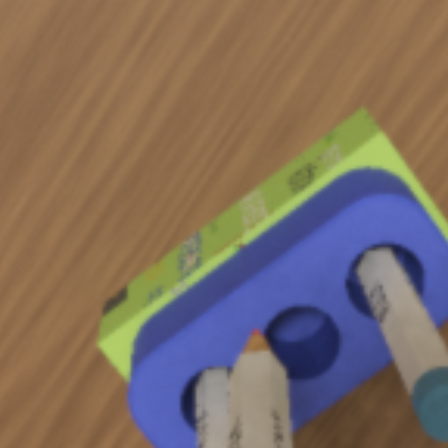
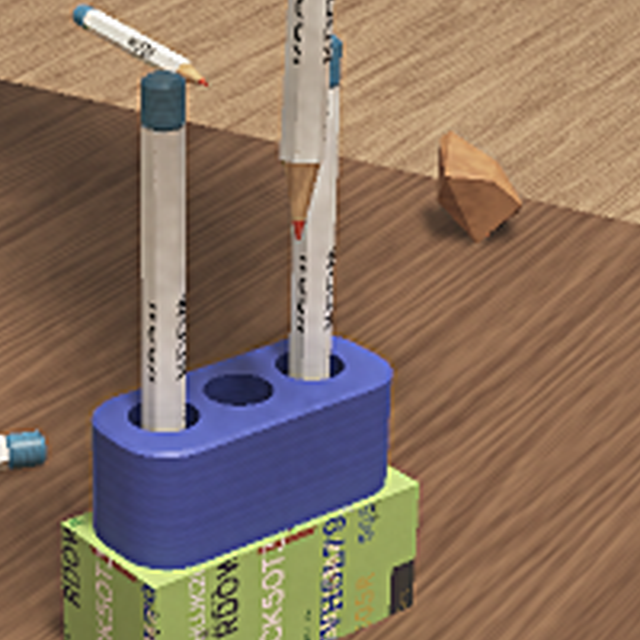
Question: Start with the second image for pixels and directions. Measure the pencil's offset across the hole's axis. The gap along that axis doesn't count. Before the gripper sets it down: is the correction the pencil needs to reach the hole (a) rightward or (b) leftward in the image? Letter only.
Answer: b
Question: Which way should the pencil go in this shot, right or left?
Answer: It should go left.
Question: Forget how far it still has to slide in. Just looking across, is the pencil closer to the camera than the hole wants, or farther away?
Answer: closer
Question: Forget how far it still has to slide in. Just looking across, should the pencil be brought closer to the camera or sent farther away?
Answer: farther away
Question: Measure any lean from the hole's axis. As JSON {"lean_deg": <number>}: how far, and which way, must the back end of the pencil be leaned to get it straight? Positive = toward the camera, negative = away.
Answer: {"lean_deg": 8}
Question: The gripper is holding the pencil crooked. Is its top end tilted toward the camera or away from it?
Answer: away
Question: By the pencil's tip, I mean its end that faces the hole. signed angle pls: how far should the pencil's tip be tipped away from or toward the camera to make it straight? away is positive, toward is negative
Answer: +8°
